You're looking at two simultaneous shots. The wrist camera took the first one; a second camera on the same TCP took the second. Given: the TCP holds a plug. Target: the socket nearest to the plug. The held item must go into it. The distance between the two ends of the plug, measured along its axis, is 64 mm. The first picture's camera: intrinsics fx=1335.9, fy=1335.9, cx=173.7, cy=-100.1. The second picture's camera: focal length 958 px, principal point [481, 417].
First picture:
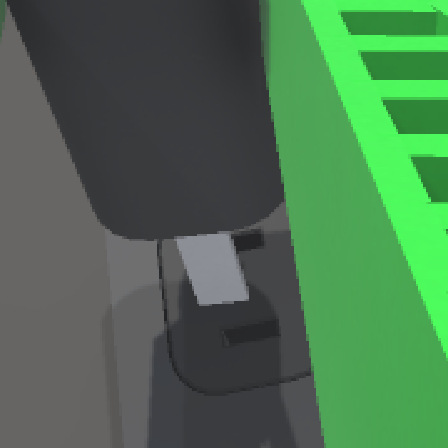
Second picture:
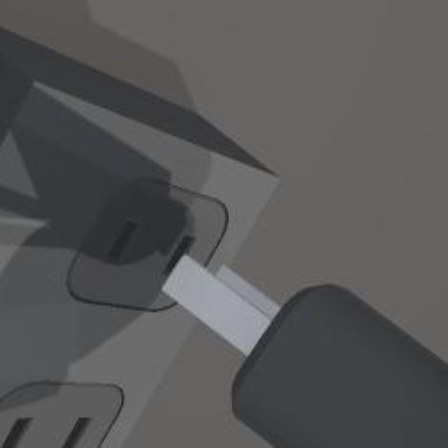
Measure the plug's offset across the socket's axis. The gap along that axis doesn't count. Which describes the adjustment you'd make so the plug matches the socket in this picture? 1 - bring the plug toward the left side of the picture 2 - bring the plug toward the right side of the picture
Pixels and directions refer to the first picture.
2
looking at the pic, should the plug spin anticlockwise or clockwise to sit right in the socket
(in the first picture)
anticlockwise
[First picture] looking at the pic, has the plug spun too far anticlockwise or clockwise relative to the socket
clockwise
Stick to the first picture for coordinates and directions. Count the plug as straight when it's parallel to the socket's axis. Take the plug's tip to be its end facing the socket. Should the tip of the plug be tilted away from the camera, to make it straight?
Yes
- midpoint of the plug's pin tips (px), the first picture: [223, 256]
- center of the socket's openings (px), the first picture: [242, 286]
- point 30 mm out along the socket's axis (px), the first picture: [200, 181]
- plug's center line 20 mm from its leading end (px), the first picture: [191, 159]
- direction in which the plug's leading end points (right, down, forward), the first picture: [0.22, 0.76, 0.62]
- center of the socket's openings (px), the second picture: [152, 249]
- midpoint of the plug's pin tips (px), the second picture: [193, 275]
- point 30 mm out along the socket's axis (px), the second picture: [282, 361]
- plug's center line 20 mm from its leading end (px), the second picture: [293, 351]
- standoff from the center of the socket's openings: 8.7 mm
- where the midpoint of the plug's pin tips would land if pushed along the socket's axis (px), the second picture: [157, 245]
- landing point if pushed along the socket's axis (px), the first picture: [235, 284]
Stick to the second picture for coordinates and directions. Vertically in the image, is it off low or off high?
High
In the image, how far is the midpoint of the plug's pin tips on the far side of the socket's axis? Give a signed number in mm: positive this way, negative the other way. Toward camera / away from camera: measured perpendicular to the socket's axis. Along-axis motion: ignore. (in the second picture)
0.2
